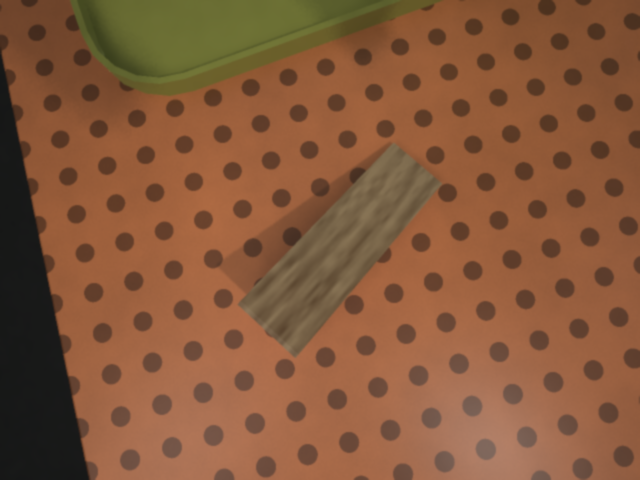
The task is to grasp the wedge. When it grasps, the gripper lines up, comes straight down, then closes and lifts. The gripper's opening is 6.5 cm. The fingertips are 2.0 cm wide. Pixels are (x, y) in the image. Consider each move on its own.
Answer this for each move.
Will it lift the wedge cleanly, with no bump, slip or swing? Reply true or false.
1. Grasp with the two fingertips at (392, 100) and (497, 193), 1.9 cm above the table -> false
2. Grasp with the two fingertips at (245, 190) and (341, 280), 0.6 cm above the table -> false
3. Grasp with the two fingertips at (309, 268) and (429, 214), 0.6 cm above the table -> false
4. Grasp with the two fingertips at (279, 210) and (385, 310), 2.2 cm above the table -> true
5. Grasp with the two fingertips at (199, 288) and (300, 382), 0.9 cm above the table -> false
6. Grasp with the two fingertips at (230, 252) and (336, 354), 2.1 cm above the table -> true
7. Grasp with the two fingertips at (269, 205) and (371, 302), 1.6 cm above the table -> true
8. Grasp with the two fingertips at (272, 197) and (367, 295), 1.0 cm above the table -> true
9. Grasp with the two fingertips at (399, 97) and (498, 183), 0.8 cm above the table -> false
